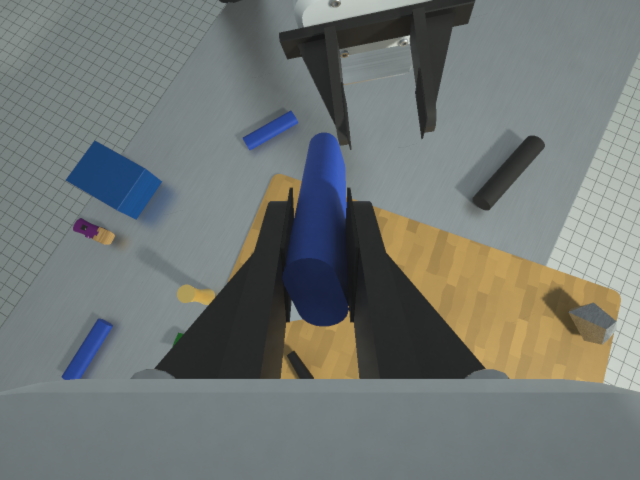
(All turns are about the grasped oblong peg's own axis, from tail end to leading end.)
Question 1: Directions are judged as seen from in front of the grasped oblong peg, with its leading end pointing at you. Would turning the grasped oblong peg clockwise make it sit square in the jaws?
no
